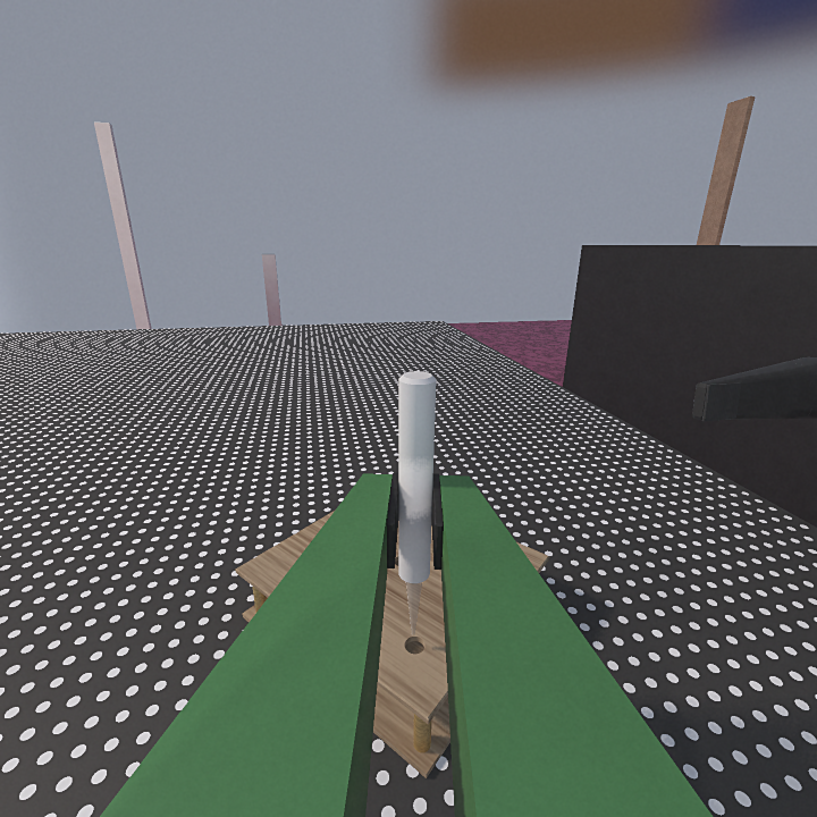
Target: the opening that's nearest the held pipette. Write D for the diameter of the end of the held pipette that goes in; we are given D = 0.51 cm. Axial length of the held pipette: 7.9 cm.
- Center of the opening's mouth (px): [414, 644]
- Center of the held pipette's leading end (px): [413, 633]
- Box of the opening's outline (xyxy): [404, 636, 425, 654]
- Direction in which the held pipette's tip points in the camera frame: [-0.01, 0.94, 0.35]
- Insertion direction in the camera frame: [-0.01, 0.94, 0.35]
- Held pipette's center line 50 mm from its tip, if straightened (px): [415, 484]
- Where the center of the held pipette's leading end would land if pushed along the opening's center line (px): [413, 646]
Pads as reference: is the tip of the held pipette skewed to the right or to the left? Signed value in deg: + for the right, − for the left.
0.0
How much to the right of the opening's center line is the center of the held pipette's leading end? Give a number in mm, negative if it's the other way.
-0.5
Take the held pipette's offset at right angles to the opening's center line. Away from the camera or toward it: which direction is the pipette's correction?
Away from the camera.
